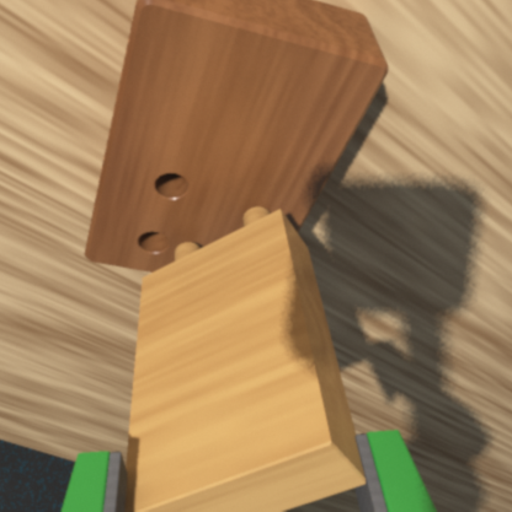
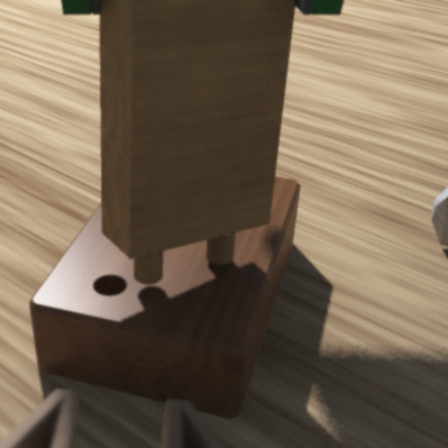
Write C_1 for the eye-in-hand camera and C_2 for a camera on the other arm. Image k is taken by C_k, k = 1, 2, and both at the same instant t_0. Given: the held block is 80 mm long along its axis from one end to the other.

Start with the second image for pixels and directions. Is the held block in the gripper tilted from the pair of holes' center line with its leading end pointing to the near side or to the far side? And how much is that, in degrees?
near side, 7 deg
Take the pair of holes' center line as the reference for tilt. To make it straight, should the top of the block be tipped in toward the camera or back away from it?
It should be tipped 7 degrees in toward the camera.
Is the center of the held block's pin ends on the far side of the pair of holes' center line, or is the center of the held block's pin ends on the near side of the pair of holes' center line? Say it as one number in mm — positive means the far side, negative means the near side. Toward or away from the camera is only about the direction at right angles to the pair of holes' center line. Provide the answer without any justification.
-6.4
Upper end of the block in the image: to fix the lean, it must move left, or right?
left
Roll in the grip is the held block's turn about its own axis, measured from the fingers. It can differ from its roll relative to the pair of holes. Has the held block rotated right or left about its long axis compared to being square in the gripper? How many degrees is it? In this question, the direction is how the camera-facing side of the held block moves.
right, 28 deg
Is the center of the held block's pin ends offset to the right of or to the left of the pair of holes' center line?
right
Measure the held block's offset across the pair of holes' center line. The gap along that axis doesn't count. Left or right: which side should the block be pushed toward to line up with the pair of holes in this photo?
left
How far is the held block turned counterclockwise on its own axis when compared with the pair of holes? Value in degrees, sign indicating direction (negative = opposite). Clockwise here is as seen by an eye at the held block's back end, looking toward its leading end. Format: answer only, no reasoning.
-42
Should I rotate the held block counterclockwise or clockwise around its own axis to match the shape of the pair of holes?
counterclockwise
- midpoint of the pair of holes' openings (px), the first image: (161, 216)
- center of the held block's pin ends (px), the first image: (221, 234)
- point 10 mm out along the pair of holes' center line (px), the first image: (160, 240)
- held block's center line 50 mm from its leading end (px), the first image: (232, 371)
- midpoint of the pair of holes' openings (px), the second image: (124, 261)
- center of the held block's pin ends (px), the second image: (184, 268)
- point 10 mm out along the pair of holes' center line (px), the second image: (123, 233)
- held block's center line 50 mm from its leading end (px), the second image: (193, 95)
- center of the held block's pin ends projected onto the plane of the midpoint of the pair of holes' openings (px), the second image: (184, 274)
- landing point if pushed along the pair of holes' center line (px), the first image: (221, 229)
